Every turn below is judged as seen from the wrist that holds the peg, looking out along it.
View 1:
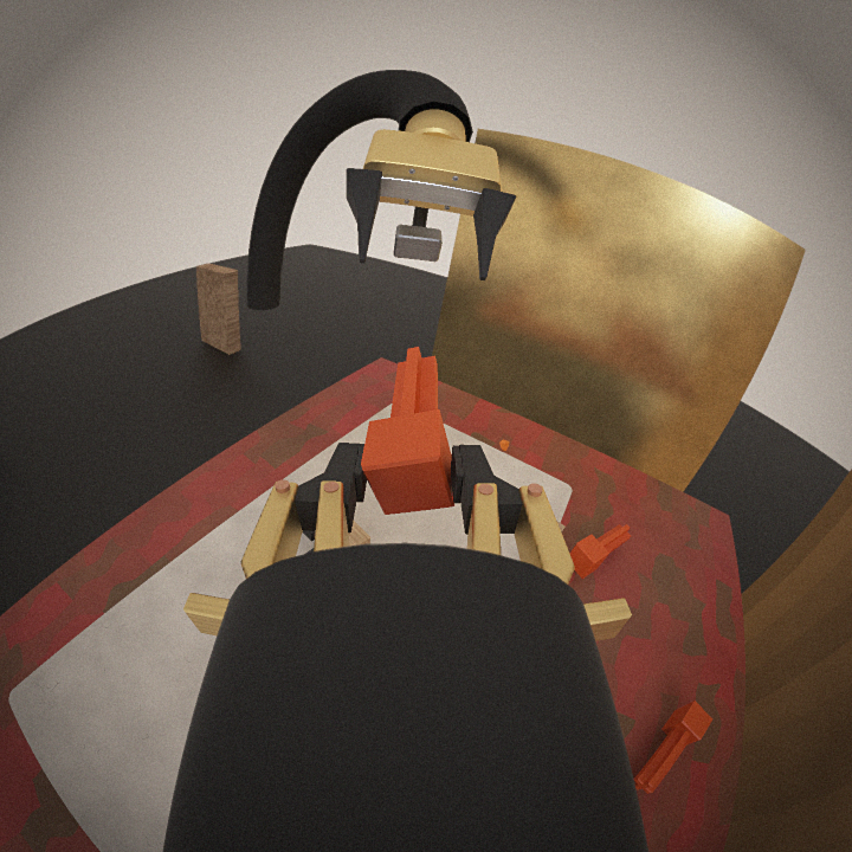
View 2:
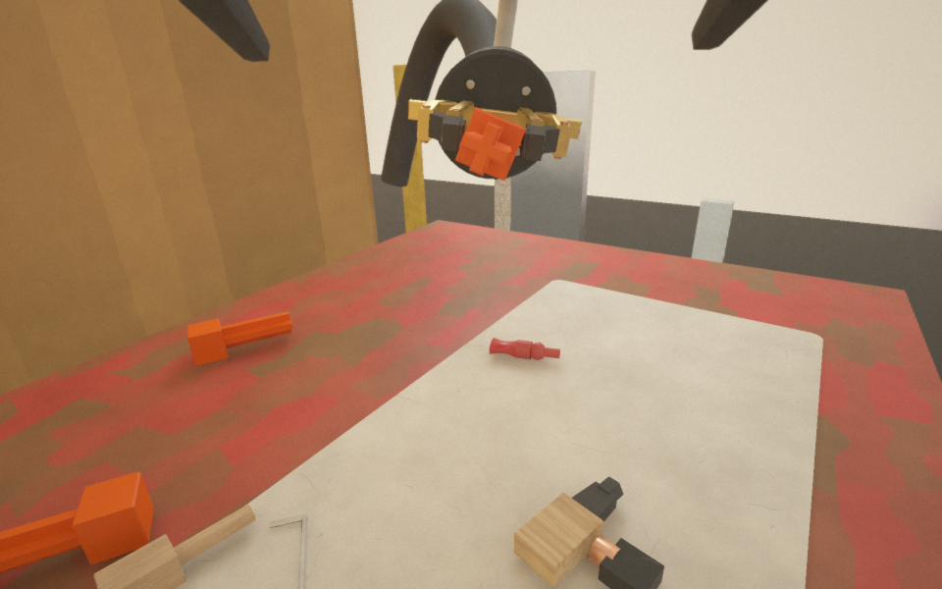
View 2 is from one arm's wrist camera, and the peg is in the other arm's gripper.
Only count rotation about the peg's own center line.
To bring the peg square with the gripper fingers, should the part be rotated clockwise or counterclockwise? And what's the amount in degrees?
Clockwise, 15 degrees
